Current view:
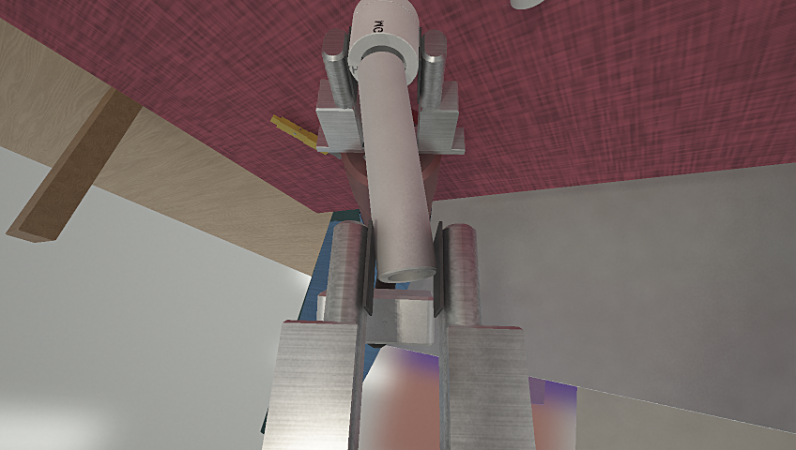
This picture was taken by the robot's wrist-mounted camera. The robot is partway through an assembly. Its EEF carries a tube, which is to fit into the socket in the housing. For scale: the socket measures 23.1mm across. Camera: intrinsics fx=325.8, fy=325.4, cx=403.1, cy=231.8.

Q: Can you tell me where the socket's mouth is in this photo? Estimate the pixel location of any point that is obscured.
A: (383, 65)

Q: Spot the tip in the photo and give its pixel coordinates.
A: (380, 72)

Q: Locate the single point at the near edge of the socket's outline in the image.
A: (384, 45)

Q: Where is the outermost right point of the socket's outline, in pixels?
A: (405, 68)

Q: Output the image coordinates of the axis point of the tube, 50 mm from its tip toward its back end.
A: (392, 162)

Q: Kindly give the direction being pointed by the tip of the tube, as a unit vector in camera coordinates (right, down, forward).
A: [-0.12, -0.93, 0.34]

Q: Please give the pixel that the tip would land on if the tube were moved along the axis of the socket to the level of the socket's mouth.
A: (382, 53)

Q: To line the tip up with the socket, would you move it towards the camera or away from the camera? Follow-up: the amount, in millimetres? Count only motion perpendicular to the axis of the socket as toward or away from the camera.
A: Away, 6.9 mm

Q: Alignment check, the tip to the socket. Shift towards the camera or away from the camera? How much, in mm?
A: Away, 6.9 mm

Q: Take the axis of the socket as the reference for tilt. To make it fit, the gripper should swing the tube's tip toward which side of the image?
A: Right

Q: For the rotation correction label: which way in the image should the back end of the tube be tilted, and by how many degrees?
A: Left, 9°

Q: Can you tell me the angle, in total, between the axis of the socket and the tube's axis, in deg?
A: 9 degrees

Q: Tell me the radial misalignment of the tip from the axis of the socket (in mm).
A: 7.0 mm
